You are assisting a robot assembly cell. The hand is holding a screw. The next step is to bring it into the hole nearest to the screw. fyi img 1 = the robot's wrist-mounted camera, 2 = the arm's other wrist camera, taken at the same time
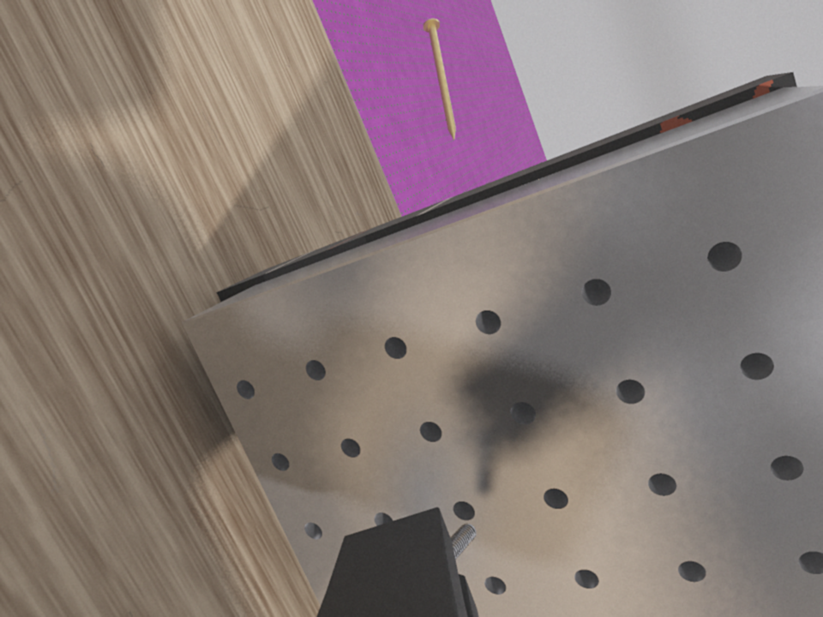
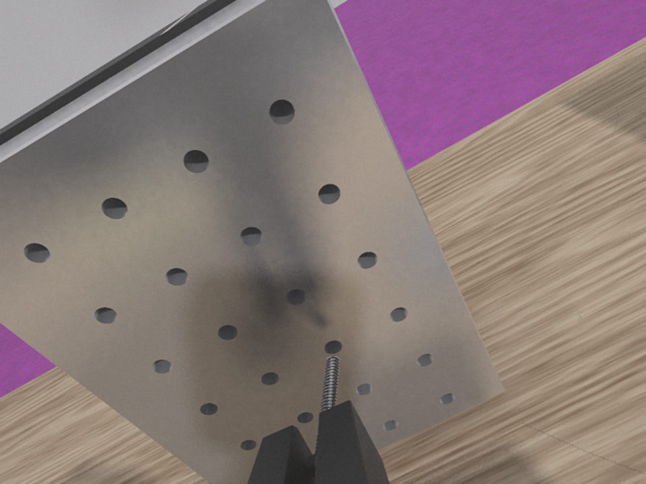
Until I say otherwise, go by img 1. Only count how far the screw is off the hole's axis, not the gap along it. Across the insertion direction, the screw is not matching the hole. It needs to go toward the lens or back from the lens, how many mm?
Back from the lens, 1.5 mm.
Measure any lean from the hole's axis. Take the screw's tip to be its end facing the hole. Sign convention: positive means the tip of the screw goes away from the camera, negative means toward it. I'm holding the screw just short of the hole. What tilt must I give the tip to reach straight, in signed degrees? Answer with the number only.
-13.5
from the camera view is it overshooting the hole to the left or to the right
to the right
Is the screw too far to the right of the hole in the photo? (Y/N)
Y
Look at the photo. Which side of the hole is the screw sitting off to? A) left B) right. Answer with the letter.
B
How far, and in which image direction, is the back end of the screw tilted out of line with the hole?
11.0° to the left
